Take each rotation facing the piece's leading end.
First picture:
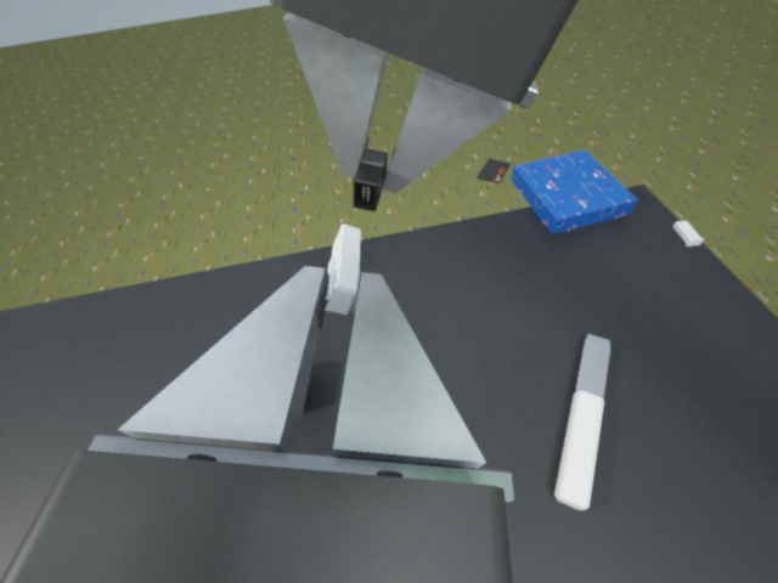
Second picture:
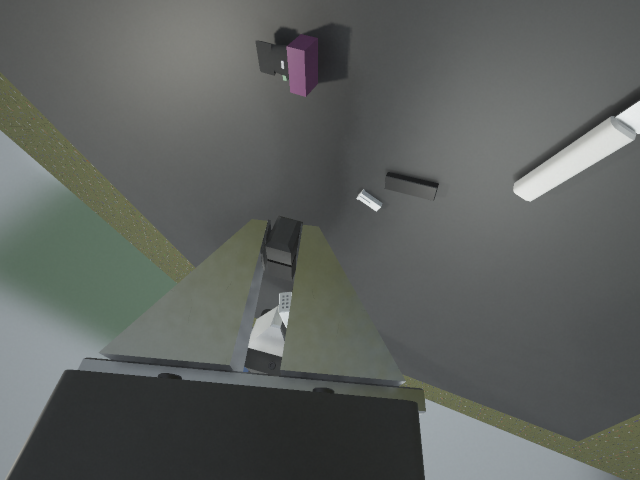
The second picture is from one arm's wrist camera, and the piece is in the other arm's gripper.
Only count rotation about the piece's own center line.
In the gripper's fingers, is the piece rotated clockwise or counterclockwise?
counterclockwise
